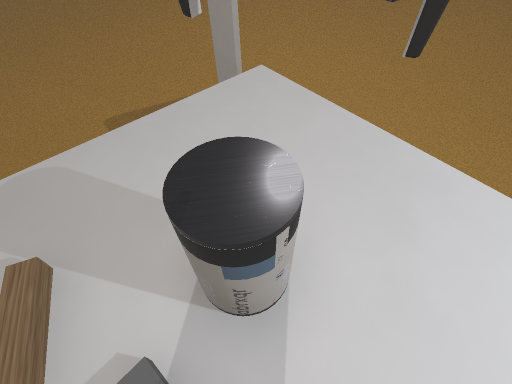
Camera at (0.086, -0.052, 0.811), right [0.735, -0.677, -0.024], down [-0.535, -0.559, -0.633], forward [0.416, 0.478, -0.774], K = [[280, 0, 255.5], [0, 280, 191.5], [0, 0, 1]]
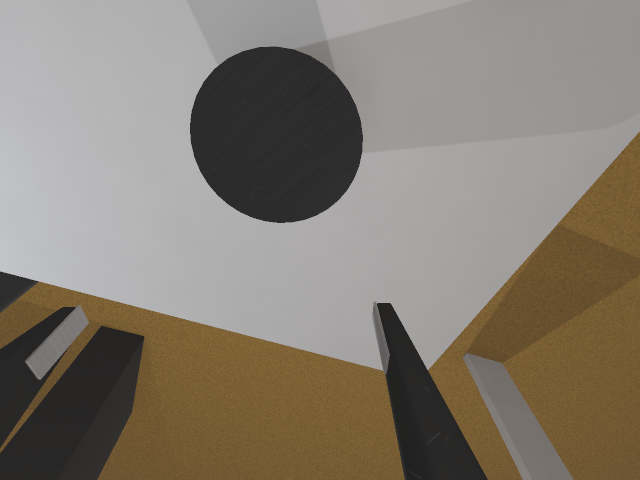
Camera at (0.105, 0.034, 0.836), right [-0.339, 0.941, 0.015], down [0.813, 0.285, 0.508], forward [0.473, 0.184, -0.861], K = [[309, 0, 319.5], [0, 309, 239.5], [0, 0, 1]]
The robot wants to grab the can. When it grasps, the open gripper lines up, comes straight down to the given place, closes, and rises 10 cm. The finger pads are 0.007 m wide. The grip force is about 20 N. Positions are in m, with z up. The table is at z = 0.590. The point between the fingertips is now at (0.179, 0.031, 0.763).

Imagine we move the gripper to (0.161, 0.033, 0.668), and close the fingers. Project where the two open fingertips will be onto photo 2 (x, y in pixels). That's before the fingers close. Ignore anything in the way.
(198, 169) and (362, 168)

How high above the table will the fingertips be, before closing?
0.078 m

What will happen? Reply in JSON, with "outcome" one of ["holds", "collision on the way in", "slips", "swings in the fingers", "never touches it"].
{"outcome": "holds"}

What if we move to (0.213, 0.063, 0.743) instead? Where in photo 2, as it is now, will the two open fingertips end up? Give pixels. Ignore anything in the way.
(193, 353) and (399, 350)

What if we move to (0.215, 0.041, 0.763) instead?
(114, 386) and (356, 383)
